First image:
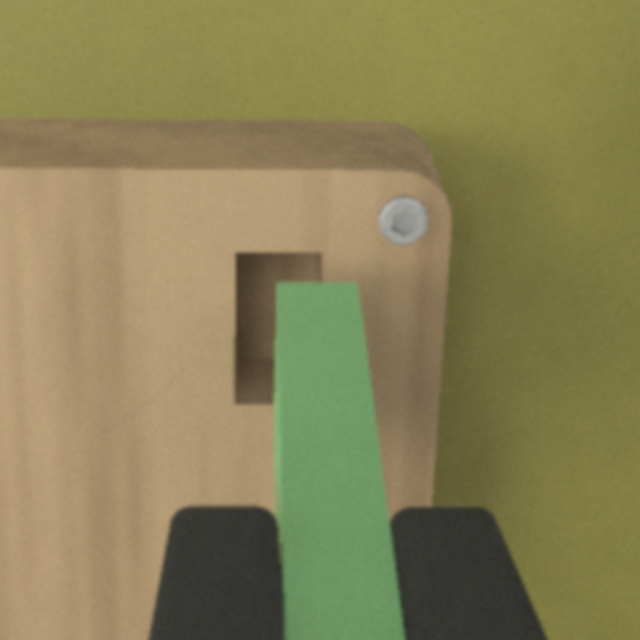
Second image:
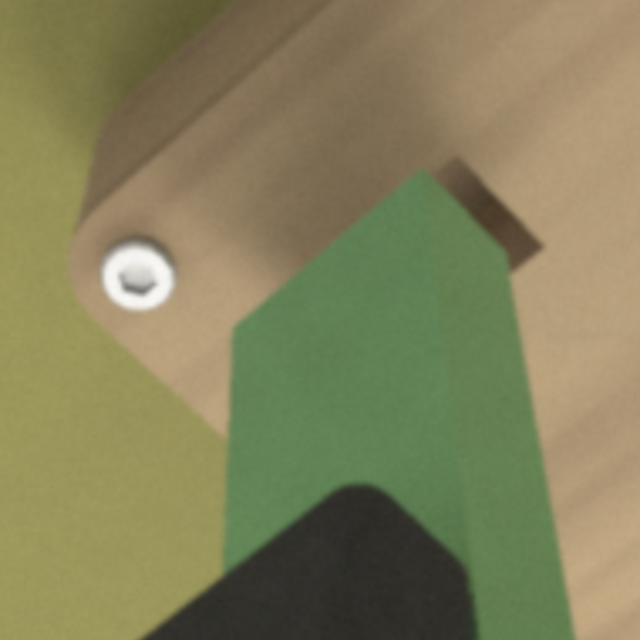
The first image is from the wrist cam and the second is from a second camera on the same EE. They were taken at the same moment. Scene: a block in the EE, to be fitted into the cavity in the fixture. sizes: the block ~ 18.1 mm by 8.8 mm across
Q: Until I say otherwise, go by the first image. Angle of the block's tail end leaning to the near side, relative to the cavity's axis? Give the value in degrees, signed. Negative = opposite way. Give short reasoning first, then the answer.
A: Tip at [314, 356]
50 mm back along its center line: [331, 607]
If it were straight, that would be at [342, 594]
The difference has a component of 12.9 px to the far side
At about 9.92 px/mm, that's 12.9 / 9.92 = 1.3 mm
Its tail end leans asin(1.3 / 50) = 1° that way, so its tip points to the near side
So: -1
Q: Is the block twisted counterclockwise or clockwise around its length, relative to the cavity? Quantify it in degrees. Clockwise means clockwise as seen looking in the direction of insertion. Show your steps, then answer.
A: Across its tip, its midline runs from [275, 356] to [354, 357]
Matched to the cavity, that would run from [275, 356] to [354, 357]
So it's rolled about 0°
So: 0°
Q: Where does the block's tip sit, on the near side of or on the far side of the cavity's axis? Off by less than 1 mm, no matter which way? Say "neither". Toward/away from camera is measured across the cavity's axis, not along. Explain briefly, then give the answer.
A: The first image: tip at [314, 356], cavity at [277, 330]
The second image: tip at [367, 289], cavity at [403, 280]
Let g be the gap along the axis, d the offset away from the first image's camera, and s the offset to the right in the first image
s ≈ 4.0 mm
In the first image it looks 3.2 mm out along the axis: 0.39 g + 0.92 d - 0.02 s = 3.2
In the second image it looks 0.5 mm out along the axis: 0.46 g - 0.65 d - 0.61 s = 0.5
Solving: g = 7.1 mm, d = 0.5 mm
So: neither
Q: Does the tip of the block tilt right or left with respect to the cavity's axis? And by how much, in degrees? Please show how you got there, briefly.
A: Tip at [314, 356]
50 mm back along its center line: [331, 607]
If it were straight, that would be at [342, 594]
The difference has a component of 11.9 px left
At about 11.72 px/mm, that's 11.9 / 11.72 = 1.0 mm
Its tail end leans asin(1.0 / 50) = 1° that way, so its tip points right
So: 1° right
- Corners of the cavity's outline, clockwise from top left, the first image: [235, 252], [322, 252], [317, 405], [233, 405]
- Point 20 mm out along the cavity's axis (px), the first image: [282, 405]
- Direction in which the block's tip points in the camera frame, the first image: [0.02, -0.48, 0.88]
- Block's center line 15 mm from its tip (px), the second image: [374, 394]
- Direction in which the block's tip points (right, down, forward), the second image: [-0.04, -0.53, 0.85]
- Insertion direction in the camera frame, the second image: [-0.01, -0.54, 0.84]
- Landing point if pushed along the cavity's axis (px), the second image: [368, 243]
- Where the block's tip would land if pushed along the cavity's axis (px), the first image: [311, 331]
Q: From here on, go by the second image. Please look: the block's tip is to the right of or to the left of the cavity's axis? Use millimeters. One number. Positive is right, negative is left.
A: -2.6
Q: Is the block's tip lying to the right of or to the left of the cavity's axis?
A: Left
